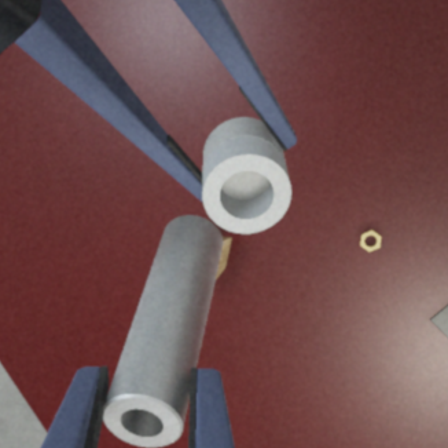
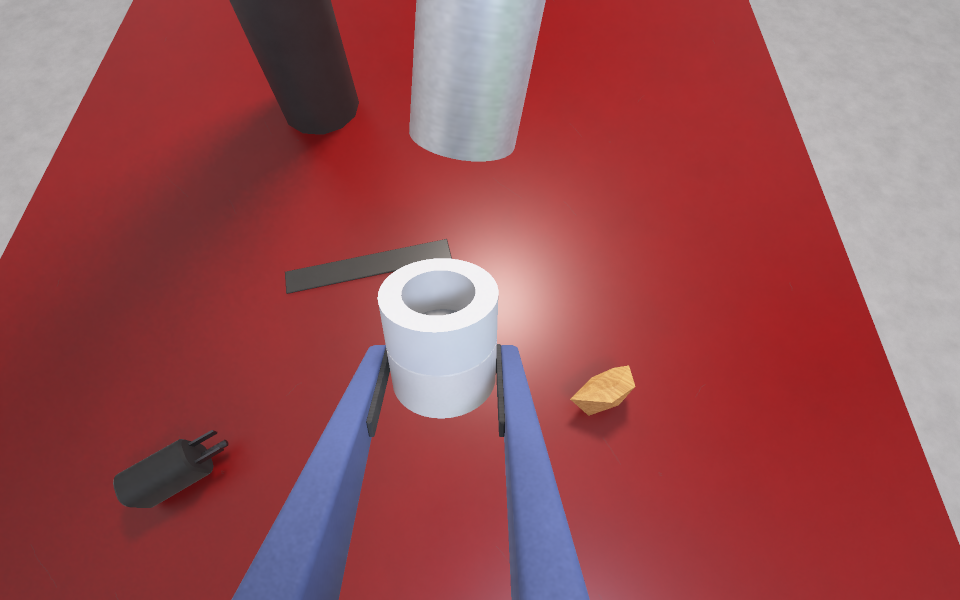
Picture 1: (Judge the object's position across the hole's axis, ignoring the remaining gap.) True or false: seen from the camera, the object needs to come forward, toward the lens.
False
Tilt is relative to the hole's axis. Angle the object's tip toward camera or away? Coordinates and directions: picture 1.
away
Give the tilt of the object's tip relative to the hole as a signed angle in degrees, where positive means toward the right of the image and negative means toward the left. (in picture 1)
+9°
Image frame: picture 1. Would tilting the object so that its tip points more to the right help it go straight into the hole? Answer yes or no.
no
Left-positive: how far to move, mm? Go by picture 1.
-18.2 mm
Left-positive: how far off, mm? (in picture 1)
18.2 mm
